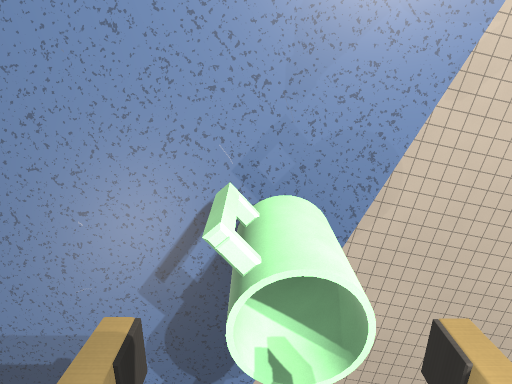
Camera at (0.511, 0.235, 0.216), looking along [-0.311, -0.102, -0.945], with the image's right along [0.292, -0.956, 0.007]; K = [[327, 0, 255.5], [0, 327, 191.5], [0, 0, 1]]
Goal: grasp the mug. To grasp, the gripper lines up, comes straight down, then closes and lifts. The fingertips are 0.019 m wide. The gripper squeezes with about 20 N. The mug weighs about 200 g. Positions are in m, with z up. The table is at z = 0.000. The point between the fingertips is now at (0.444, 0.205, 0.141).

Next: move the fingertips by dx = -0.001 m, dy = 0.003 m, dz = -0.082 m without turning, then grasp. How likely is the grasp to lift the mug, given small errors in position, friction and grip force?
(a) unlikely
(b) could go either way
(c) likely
c

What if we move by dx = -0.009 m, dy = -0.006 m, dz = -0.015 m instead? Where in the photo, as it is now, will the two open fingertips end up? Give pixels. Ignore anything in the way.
(169, 335) and (406, 335)
